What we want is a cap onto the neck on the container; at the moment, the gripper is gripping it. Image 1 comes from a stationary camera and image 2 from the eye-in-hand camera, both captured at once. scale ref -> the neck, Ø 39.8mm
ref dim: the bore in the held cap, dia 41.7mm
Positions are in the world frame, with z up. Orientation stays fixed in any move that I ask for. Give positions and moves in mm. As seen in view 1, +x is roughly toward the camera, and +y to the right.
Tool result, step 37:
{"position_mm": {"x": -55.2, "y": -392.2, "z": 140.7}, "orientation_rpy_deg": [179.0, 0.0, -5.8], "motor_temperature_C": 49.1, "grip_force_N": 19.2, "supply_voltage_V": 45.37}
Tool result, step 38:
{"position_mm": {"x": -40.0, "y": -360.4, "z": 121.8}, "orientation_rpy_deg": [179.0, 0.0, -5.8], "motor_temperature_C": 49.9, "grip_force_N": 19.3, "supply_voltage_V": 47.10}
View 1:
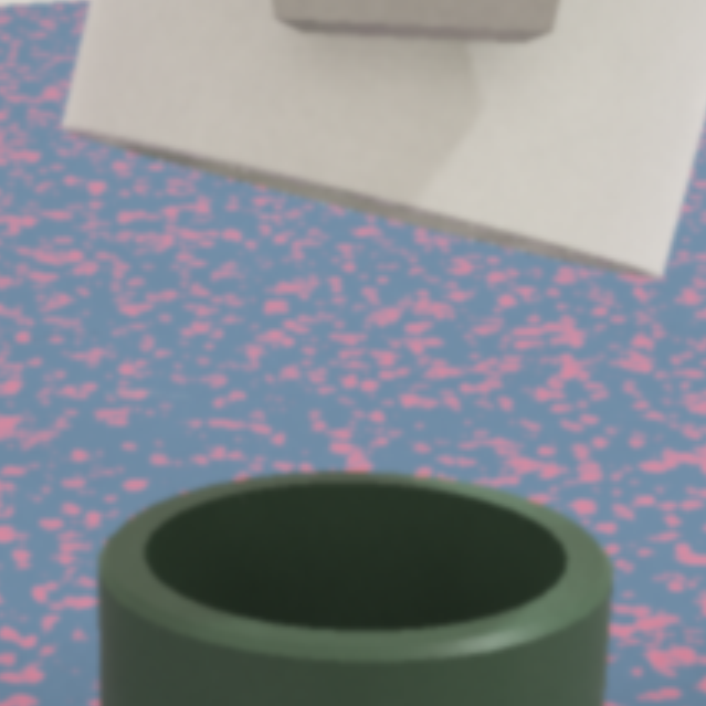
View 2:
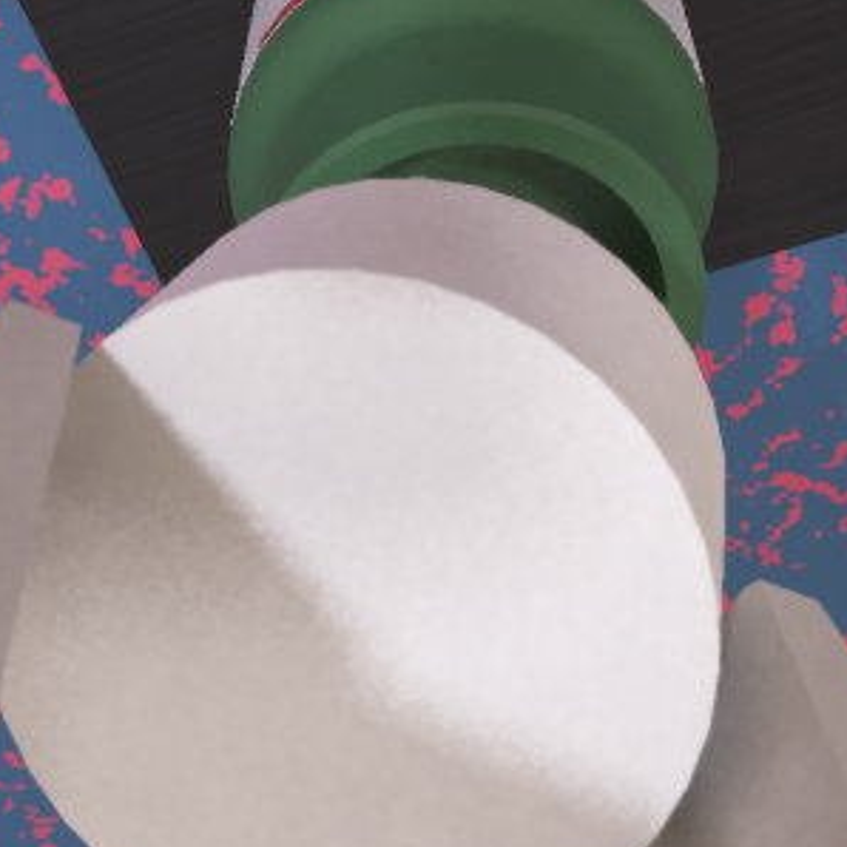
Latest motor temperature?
49.9 C

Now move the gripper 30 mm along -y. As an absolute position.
{"x": -40.0, "y": -390.4, "z": 121.8}
